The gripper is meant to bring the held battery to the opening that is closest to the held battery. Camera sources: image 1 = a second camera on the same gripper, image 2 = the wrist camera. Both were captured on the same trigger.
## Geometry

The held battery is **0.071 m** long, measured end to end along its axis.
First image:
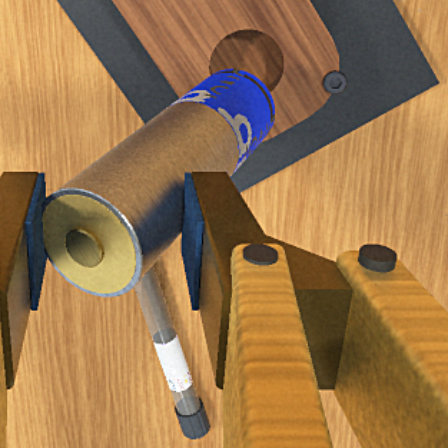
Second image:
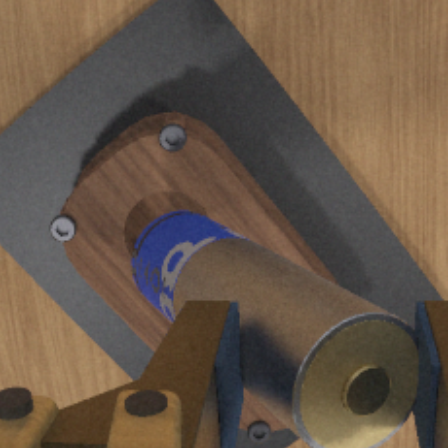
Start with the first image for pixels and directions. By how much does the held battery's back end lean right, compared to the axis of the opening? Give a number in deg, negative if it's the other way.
-21.0
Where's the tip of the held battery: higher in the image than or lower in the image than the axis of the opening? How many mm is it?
4 mm lower
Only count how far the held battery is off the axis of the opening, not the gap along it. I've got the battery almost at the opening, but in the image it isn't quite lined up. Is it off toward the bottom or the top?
bottom
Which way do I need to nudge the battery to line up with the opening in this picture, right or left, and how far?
Right, 3 mm
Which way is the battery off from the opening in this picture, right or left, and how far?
Left, 3 mm
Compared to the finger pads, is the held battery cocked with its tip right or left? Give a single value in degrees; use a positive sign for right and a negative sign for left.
+30.3
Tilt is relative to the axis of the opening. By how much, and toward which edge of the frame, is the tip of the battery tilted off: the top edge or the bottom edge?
4.3° toward the top edge
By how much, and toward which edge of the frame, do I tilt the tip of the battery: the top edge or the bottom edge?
4.3° toward the bottom edge
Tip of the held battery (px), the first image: (234, 108)
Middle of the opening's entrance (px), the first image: (246, 66)
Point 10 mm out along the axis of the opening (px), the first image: (247, 74)
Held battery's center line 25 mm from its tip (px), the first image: (195, 145)
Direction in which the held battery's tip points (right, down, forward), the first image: [0.50, -0.41, 0.76]
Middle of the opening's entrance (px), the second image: (167, 233)
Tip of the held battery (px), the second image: (179, 259)
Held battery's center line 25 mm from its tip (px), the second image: (227, 293)
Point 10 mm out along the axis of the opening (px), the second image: (166, 247)
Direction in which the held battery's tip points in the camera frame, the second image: [-0.50, -0.29, 0.81]
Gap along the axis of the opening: 29 mm
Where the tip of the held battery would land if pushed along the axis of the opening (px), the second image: (180, 216)
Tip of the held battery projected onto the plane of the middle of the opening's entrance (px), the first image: (233, 79)
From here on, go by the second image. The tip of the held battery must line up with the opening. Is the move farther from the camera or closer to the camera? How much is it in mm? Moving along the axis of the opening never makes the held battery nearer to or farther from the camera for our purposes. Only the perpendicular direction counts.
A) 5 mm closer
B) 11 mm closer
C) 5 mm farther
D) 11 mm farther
C
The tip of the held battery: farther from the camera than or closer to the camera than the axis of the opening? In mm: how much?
5 mm closer
